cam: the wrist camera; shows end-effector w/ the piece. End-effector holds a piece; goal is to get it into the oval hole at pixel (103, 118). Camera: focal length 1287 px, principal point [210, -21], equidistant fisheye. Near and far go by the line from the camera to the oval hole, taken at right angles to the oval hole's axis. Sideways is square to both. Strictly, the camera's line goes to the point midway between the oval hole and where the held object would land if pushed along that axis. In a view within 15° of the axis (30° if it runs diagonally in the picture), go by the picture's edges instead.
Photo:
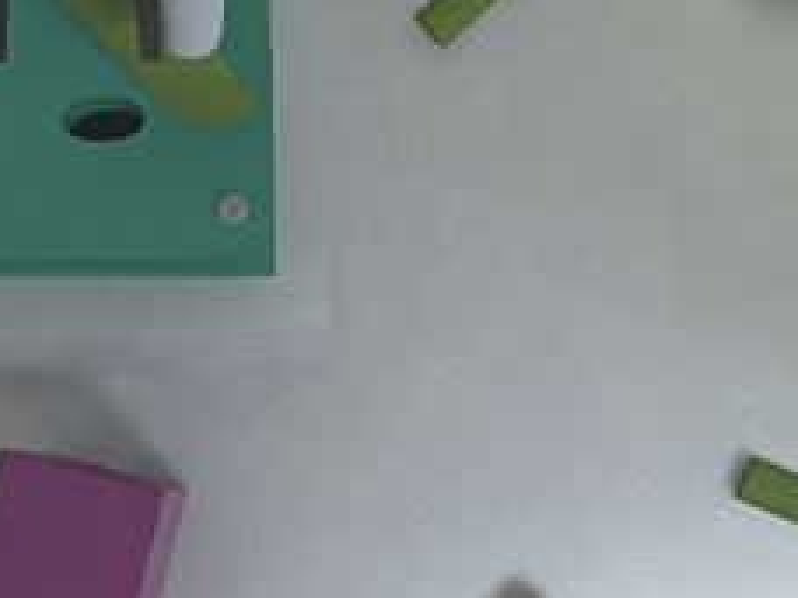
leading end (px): [214, 106]
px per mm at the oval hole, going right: 7.0
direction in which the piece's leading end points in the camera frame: [0.24, 0.37, 0.90]
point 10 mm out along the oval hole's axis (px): [92, 98]
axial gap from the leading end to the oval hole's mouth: 0.0027 m
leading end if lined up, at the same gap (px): [100, 113]
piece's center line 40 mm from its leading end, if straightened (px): [190, 5]
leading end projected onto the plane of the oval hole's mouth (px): [215, 111]

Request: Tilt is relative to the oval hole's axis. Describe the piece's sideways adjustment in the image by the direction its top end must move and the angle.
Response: Right, 9°

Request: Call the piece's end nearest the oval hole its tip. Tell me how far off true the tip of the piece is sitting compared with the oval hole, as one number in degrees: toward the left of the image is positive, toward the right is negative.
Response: -9°

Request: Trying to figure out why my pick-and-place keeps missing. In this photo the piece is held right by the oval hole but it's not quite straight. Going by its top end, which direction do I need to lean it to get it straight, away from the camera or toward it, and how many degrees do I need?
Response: Toward the camera, 4°

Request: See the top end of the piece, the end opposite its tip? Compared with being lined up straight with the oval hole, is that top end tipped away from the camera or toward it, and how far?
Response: Away from the camera, 4 degrees.
